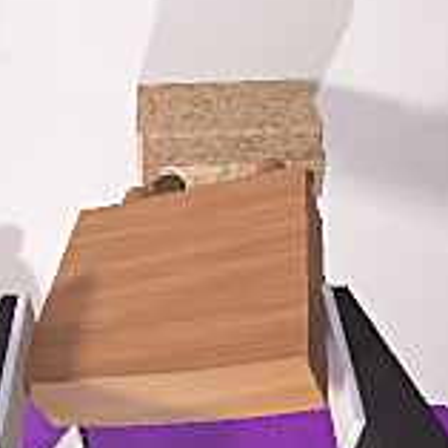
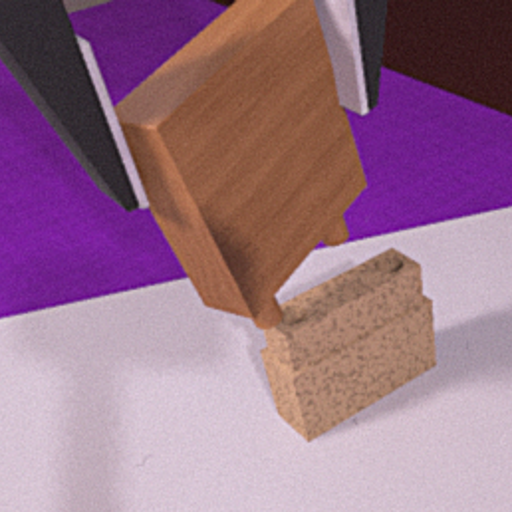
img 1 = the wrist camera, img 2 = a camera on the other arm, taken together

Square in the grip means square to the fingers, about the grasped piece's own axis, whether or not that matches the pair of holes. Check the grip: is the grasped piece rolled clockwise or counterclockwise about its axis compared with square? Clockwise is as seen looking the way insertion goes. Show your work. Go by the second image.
Across its leading end, its midline runs from (261,329) to (343,230)
Square in the fingers, that would run from (243,321) to (361,237)
So it's rolled about 20° counterclockwise
So: counterclockwise
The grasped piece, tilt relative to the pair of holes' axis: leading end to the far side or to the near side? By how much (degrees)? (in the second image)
5° to the far side
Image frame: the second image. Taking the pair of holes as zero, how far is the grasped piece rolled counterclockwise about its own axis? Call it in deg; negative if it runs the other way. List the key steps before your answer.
Across its leading end, its midline runs from (261,329) to (343,230)
Matched to the pair of holes, that would run from (243,321) to (361,237)
So it's rolled about 20° counterclockwise
So: 20
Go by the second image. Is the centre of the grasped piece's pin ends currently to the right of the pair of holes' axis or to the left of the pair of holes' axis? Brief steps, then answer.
Leading end at (304,277), pair of holes at (342,289)
Gap along the axis ≈ 5.9 mm
Pushed straight in, it lands at (307,294)
Its miss has a component of 35.1 px left
Scale that way ≈ 3.27 px/mm
Offset = 35.1 / 3.27 = 10.7 mm
So: left
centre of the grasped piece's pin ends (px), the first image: (203,184)
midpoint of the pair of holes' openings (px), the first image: (235,184)
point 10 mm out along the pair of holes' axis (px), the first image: (239,207)
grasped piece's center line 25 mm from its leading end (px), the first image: (192,250)
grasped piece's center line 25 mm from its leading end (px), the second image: (274,207)
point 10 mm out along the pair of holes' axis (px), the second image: (337,260)
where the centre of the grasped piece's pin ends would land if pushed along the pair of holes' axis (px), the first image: (202,170)
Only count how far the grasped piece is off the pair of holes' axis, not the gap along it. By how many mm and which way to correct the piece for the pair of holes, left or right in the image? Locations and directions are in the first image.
8.5 mm right
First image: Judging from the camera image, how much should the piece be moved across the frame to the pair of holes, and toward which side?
8.5 mm toward the right
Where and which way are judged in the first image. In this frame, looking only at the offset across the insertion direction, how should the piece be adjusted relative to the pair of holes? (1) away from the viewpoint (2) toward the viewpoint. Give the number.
1
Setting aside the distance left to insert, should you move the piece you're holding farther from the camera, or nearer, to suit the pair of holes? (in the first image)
Farther
